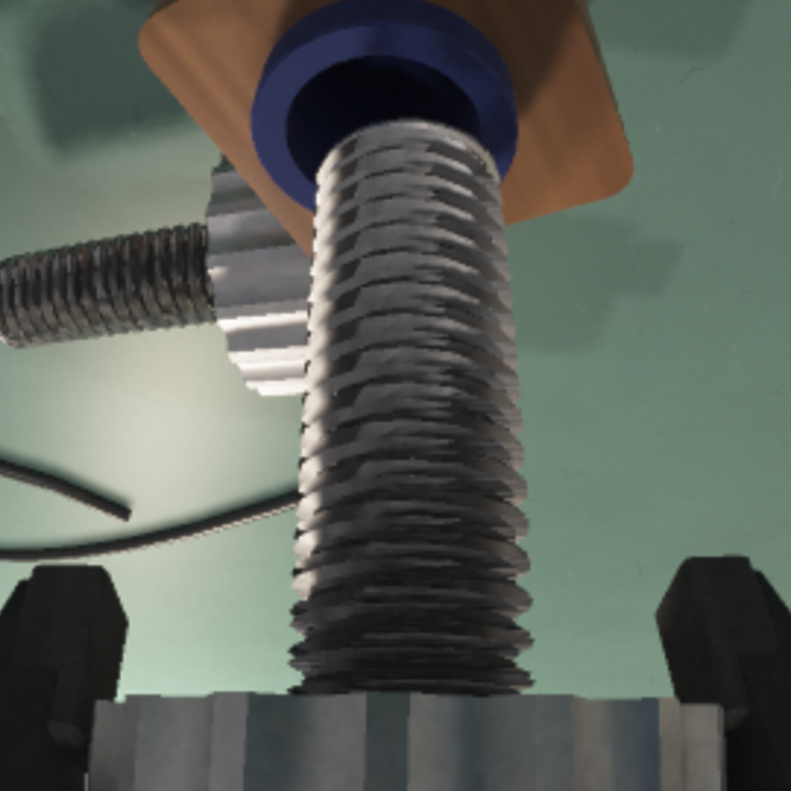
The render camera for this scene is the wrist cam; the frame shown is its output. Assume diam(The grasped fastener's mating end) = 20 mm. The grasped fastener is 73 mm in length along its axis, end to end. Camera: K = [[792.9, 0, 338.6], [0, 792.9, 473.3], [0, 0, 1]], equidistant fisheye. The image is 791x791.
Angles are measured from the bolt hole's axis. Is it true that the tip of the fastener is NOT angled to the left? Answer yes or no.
no
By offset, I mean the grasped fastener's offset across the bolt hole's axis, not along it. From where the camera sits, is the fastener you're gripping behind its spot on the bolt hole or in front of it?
Behind
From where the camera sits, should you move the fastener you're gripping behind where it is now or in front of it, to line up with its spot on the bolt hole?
In front
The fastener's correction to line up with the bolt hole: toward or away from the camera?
Toward
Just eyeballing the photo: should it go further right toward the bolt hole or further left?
It should go further left.
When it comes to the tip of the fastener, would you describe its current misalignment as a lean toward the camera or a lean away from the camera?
Toward
